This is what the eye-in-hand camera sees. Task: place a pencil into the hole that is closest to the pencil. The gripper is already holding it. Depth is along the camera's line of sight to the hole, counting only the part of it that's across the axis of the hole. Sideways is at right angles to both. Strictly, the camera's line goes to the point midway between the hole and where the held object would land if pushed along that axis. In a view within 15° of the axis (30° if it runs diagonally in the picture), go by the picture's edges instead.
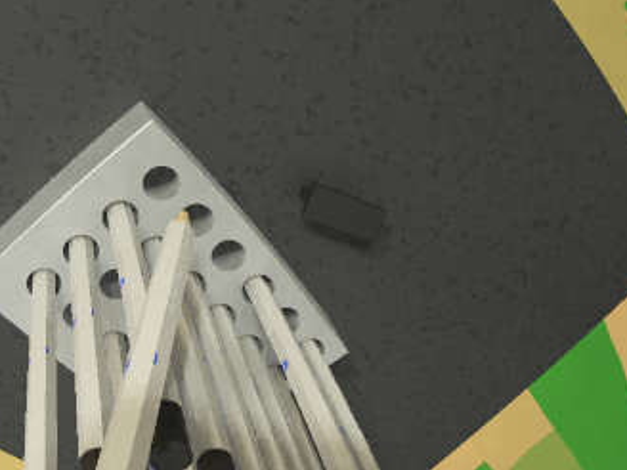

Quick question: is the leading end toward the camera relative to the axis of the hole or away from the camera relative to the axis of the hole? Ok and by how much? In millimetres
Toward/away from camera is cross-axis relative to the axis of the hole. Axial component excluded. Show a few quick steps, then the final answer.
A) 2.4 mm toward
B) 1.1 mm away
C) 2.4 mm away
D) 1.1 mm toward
Leading end at (185, 209), hole at (161, 183)
Gap along the axis ≈ 33.2 mm
Pushed straight in, it lands at (168, 173)
Its miss has a component of 6.9 px toward the camera
Scale that way ≈ 2.91 px/mm
Offset = 6.9 / 2.91 = 2.4 mm
Answer: A
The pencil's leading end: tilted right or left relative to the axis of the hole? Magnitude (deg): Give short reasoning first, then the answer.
Leading end at (185, 209)
50 mm back along its center line: (163, 300)
If it were straight, that would be at (222, 292)
The difference has a component of 57.9 px left
At about 4.59 px/mm, that's 57.9 / 4.59 = 12.6 mm
Its tail end leans asin(12.6 / 50) = 15° that way, so its leading end points right
Answer: Right, 15 degrees
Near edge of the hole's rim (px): (153, 167)
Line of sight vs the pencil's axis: 24 degrees
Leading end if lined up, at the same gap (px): (177, 221)
